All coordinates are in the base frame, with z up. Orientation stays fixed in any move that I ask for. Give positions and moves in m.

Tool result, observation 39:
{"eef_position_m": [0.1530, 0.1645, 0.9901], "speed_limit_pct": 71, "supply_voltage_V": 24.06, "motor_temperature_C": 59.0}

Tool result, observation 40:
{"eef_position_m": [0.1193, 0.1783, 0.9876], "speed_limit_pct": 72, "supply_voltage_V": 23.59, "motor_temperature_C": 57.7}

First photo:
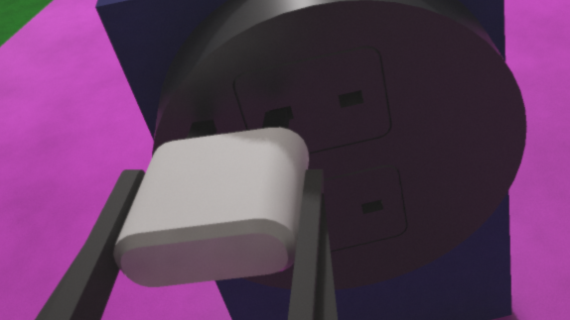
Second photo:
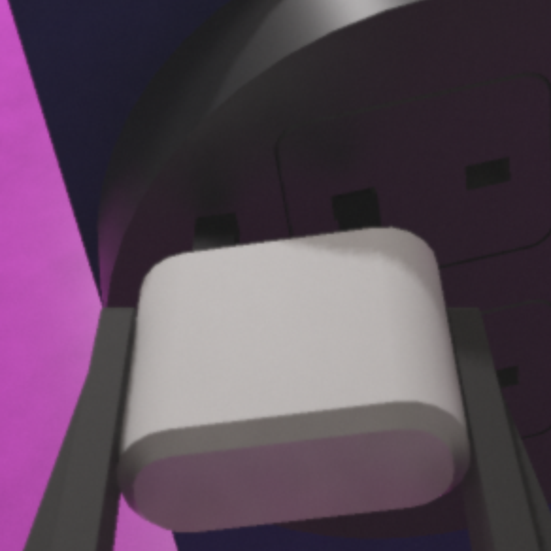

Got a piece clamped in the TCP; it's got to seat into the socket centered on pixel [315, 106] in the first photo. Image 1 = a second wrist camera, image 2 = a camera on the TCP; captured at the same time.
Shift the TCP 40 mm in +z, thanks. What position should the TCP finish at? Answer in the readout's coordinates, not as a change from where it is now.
[0.1193, 0.1783, 1.0276]

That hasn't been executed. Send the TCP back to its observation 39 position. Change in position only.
[0.0337, -0.0138, 0.0025]
